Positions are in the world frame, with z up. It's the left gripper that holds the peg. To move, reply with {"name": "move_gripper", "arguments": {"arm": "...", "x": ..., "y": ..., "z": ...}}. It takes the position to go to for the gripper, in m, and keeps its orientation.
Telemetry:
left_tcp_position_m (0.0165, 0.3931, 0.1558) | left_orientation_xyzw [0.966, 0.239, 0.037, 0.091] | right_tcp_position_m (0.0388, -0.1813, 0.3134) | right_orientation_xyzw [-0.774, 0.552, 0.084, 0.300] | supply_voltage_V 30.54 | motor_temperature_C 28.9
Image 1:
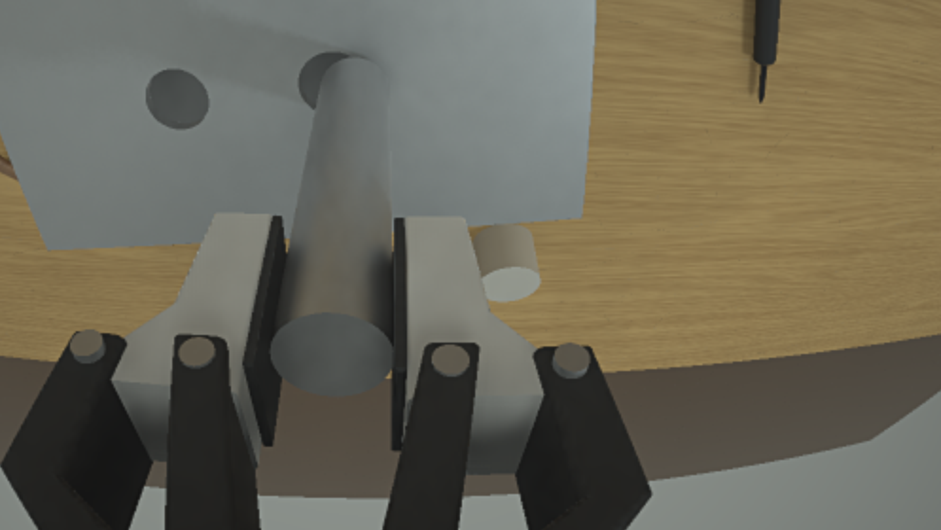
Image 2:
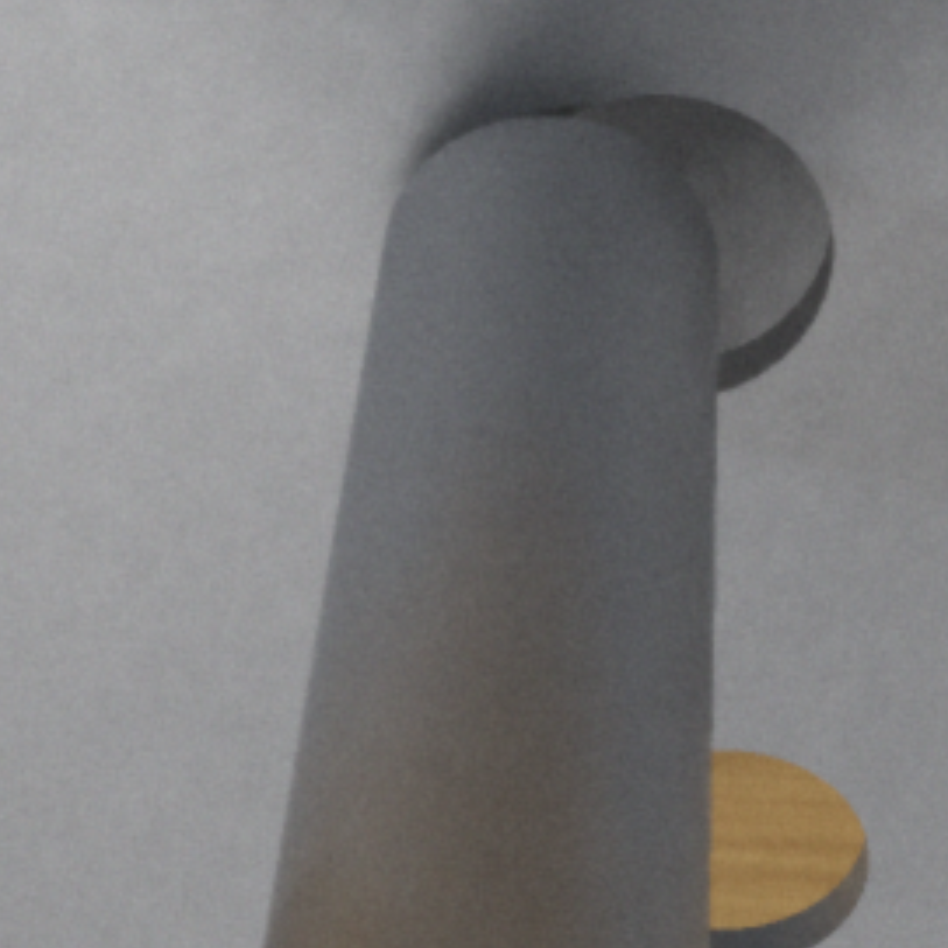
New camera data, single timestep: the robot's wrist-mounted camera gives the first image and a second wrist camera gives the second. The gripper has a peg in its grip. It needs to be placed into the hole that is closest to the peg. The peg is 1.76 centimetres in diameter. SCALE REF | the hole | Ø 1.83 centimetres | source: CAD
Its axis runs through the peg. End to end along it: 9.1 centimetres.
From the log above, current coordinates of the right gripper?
(0.0388, -0.1813, 0.3134)
